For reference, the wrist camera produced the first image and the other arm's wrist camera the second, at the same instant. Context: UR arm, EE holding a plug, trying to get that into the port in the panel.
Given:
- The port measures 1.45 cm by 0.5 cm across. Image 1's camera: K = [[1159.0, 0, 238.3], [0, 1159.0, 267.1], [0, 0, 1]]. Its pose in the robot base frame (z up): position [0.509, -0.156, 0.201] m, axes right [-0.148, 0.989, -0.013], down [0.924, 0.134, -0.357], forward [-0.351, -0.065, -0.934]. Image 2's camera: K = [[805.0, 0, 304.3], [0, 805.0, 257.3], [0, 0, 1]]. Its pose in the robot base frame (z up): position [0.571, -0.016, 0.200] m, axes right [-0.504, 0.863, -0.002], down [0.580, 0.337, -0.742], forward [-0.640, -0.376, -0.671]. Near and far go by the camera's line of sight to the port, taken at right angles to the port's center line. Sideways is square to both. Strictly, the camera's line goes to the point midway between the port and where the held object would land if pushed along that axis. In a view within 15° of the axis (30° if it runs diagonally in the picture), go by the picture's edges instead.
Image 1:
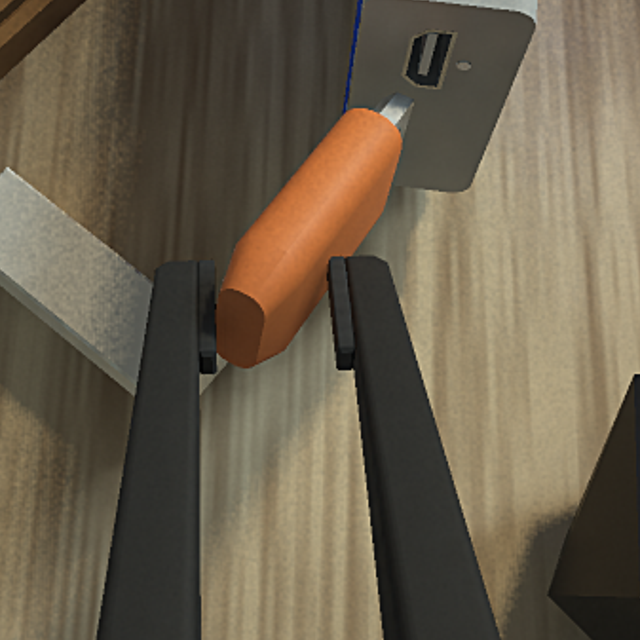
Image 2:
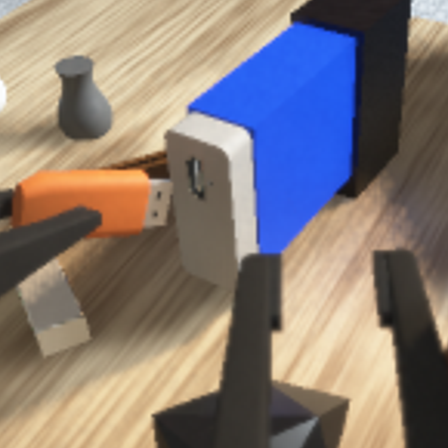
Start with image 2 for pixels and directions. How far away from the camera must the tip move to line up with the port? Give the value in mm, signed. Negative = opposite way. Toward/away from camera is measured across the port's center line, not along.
-5
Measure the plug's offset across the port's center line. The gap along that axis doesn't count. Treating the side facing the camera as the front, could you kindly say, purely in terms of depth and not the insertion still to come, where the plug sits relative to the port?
Behind it
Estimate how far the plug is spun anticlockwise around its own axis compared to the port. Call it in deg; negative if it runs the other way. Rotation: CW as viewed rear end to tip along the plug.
0
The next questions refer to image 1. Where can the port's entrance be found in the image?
(427, 59)
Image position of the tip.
(390, 130)
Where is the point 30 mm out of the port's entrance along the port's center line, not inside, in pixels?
(406, 250)
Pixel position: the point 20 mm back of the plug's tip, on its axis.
(329, 209)
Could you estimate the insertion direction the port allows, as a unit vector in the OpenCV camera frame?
[0.15, -0.92, 0.35]
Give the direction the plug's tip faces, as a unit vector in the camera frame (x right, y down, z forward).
[0.49, -0.60, 0.63]
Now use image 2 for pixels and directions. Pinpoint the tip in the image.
(165, 201)
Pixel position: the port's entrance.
(195, 177)
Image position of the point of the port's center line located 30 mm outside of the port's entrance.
(131, 233)
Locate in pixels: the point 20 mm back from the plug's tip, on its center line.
(104, 204)
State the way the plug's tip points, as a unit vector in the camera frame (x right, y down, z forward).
[0.74, -0.09, 0.67]
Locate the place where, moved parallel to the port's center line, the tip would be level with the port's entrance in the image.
(186, 182)
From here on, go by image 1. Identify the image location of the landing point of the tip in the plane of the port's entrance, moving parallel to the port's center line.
(397, 68)
